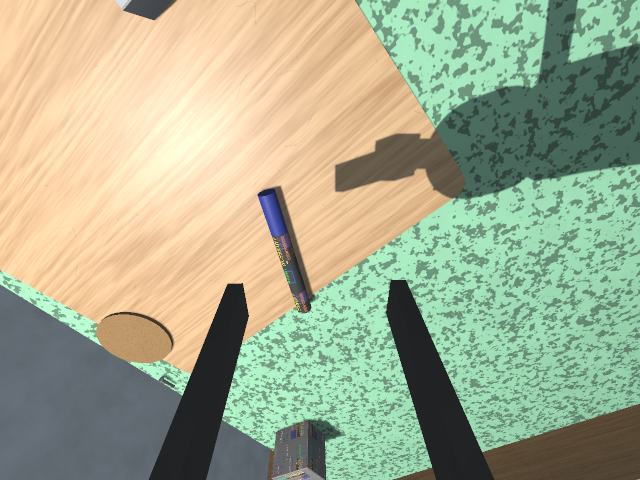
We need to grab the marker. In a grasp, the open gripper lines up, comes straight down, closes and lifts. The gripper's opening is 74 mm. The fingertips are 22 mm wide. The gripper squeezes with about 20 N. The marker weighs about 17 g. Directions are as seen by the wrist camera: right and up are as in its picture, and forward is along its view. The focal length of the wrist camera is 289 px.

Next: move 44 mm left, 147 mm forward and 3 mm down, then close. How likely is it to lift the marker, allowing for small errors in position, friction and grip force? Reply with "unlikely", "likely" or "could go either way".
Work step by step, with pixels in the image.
Open fingertips: [240, 273] and [311, 271]
Their height above the table: 6 mm
Way in: clear.
The fingers overlap it by 10 mm from their tips.
Width at the pads: 16 mm
Once gripped, the pads press on it head-on.
Weight: about 17 g
Center of mass: [287, 257], 20 mm horizontally from the middle of where it's gripped
The pads can hold that.
Answer: likely
